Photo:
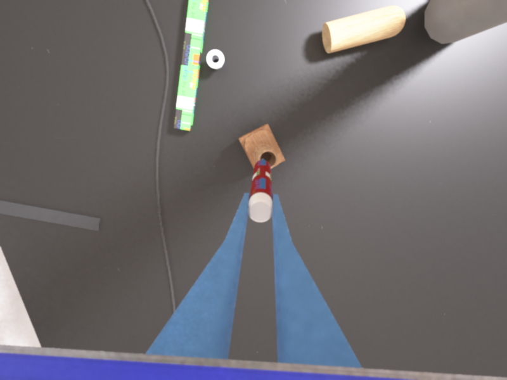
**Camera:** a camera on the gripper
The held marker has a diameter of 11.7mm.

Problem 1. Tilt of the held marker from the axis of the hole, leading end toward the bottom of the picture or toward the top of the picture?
up
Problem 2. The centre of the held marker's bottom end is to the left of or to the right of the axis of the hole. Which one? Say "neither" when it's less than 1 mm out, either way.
left
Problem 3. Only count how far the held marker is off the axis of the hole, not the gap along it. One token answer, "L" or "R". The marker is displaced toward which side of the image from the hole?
L
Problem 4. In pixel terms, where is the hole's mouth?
(267, 159)
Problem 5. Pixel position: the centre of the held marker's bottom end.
(262, 159)
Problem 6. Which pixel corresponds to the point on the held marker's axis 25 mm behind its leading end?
(262, 166)
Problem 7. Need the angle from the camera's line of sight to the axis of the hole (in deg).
8
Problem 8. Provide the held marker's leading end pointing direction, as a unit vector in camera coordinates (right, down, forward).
[0.04, -0.32, 0.95]
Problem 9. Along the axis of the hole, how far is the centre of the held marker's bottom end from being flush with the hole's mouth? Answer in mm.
Unclear from nearly end-on: roughly 0 to 12 mm. A look from the side would settle it.
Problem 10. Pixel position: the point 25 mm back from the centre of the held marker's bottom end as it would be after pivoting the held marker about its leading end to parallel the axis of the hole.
(265, 162)
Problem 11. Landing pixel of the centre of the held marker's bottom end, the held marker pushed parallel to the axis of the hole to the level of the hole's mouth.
(262, 159)
